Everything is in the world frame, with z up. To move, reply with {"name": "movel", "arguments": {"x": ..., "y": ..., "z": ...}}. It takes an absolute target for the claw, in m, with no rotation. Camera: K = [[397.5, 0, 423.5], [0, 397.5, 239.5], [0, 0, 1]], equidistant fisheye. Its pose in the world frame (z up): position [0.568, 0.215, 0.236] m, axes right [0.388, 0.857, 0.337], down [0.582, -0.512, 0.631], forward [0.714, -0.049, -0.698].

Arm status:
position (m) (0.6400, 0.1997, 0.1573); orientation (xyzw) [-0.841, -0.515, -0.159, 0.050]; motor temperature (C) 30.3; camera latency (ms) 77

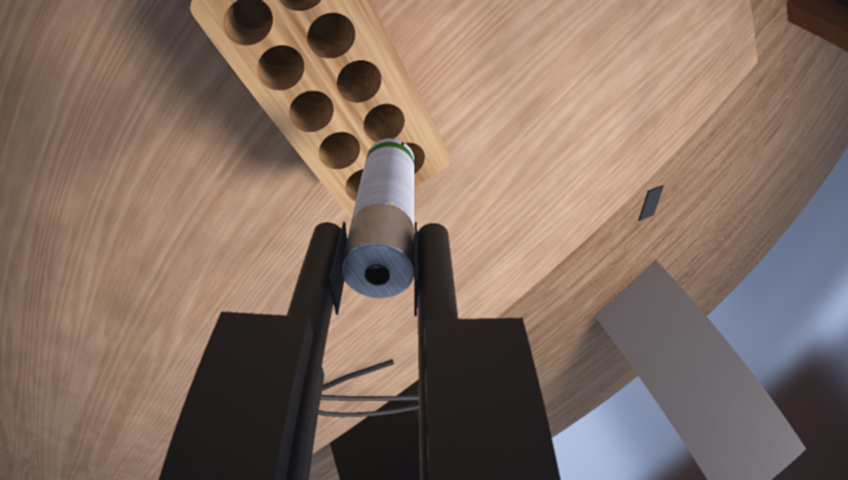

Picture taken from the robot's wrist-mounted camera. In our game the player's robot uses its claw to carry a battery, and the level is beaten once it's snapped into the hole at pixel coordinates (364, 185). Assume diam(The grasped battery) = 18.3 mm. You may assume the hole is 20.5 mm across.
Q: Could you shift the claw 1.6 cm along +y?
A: {"name": "movel", "arguments": {"x": 0.6400, "y": 0.2157, "z": 0.1573}}
